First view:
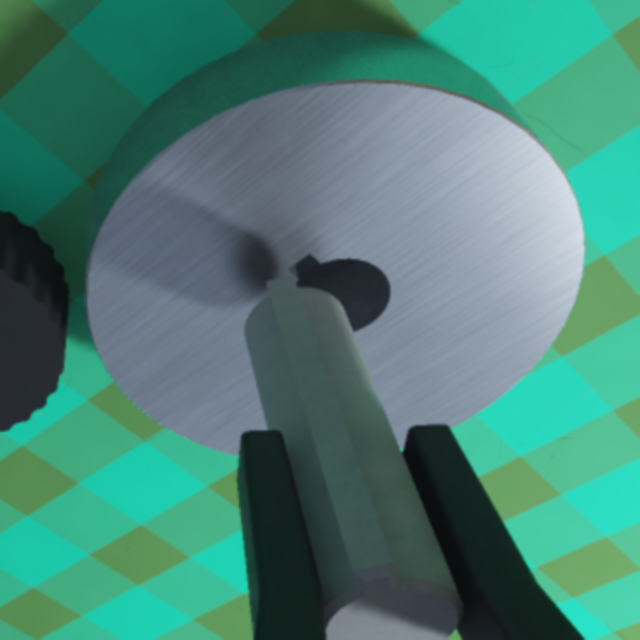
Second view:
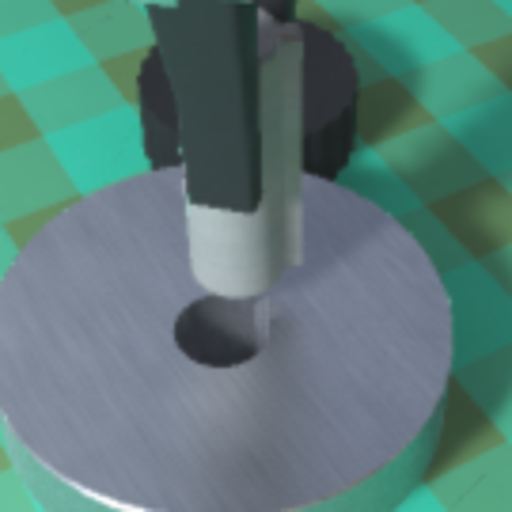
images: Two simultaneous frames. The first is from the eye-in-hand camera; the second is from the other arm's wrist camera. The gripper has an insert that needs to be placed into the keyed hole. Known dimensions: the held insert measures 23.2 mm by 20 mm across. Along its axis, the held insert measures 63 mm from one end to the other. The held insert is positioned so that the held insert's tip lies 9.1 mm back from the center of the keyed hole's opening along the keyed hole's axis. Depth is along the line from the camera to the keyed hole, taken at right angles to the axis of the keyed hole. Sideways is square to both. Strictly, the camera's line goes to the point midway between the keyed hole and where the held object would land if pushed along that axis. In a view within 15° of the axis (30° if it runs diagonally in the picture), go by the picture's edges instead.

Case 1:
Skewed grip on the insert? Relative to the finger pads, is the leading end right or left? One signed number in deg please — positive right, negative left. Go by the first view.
0
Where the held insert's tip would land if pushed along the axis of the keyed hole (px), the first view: (286, 294)
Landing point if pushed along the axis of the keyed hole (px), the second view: (239, 293)
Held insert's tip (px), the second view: (238, 264)
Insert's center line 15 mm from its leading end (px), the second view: (235, 216)
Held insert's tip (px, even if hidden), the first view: (293, 323)
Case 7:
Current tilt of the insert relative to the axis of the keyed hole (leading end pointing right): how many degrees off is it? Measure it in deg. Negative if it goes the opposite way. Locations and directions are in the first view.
-3
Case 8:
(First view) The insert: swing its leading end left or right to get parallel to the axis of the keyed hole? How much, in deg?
Right, 3°
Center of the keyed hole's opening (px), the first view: (339, 297)
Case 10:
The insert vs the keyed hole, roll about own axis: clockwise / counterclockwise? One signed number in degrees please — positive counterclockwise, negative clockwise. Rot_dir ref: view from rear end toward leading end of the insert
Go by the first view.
-26
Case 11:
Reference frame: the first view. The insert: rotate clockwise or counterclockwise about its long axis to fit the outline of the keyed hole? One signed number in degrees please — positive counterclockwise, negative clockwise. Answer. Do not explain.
+26
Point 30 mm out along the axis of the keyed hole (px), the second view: (216, 230)
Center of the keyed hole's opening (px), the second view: (221, 330)
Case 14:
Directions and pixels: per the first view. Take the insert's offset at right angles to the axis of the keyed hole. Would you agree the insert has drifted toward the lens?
Yes
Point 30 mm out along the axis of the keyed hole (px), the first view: (375, 405)
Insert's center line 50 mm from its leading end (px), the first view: (364, 544)
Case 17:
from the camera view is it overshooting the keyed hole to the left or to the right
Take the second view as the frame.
to the right
